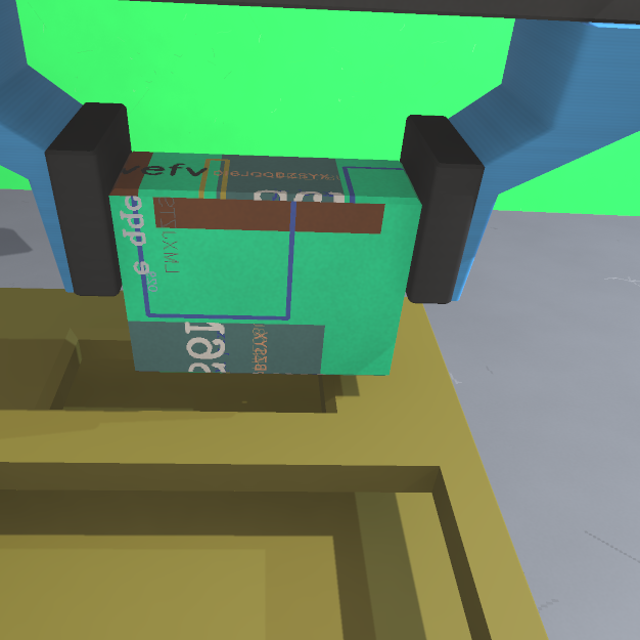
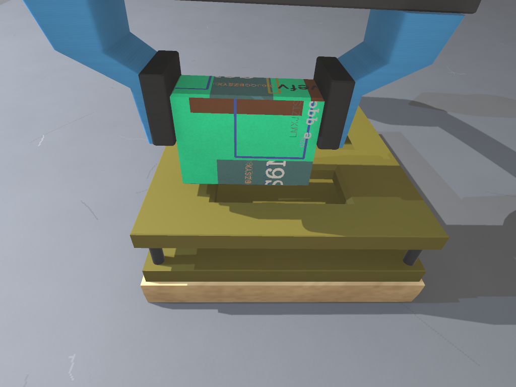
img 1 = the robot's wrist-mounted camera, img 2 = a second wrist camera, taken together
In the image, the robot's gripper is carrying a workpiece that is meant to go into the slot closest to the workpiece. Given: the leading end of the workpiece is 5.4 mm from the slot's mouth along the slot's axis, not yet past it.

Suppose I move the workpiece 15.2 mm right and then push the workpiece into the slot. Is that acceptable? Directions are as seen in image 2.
Yes. It's already straight, so go ahead.
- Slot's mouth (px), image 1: [194, 367]
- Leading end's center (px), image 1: [263, 348]
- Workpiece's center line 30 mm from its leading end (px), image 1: [266, 216]
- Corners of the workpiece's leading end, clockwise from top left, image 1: [153, 322], [372, 327], [383, 375], [140, 371]
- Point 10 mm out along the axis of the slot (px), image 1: [191, 329]
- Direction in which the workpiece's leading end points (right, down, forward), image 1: [-0.04, 0.76, 0.64]
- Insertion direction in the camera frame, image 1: [-0.04, 0.76, 0.64]
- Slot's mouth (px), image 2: [279, 181]
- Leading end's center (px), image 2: [246, 172]
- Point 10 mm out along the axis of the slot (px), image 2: [281, 163]
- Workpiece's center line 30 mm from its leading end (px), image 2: [247, 107]
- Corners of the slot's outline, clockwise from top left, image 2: [218, 164], [335, 167], [348, 201], [214, 199]
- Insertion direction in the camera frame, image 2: [-0.04, 0.76, 0.64]
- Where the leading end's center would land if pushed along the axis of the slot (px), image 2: [246, 181]
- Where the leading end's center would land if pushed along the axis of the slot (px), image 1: [263, 367]
